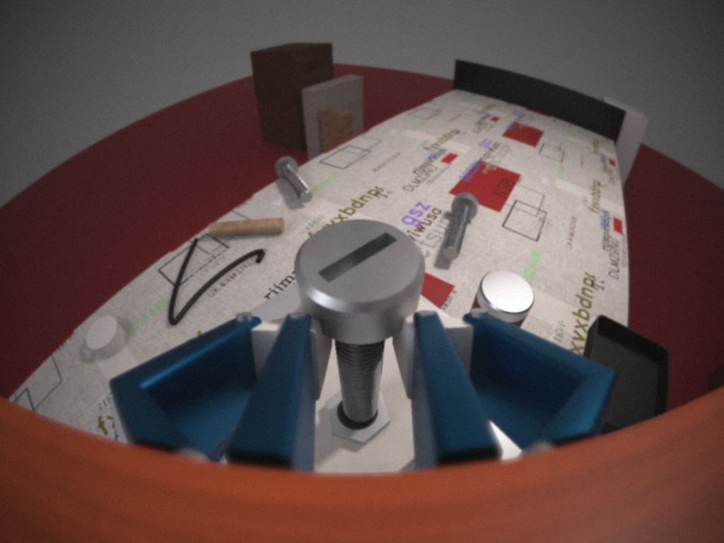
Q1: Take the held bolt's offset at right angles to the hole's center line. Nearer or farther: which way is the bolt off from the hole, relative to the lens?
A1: Farther

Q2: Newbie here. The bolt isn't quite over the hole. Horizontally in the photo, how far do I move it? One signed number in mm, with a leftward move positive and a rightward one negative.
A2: +1.8 mm

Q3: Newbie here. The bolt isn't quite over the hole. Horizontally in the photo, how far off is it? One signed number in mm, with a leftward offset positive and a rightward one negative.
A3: -1.8 mm
